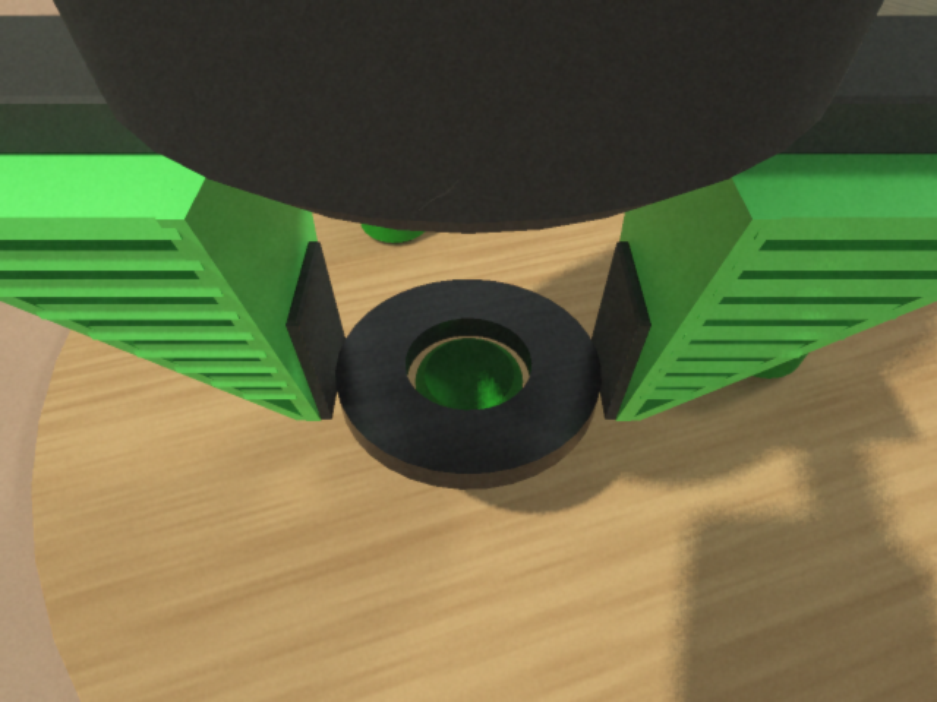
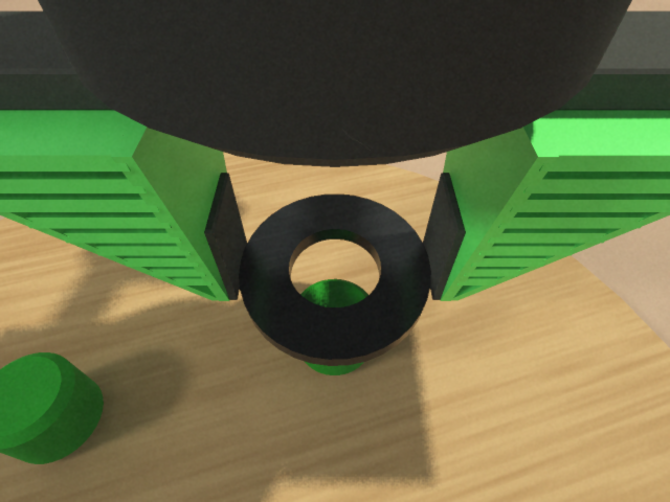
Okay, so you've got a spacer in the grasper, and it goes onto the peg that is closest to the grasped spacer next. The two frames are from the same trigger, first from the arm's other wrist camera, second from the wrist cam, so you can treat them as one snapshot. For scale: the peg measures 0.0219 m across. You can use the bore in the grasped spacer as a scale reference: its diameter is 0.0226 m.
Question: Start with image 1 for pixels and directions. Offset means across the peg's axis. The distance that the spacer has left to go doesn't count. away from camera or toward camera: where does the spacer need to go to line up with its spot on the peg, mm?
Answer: away from camera, 6.1 mm

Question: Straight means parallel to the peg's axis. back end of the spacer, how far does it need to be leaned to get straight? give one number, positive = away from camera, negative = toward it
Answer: -6°

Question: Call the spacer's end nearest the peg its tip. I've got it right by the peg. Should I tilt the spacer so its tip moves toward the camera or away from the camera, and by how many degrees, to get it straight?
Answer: Tip away from the camera, 6°
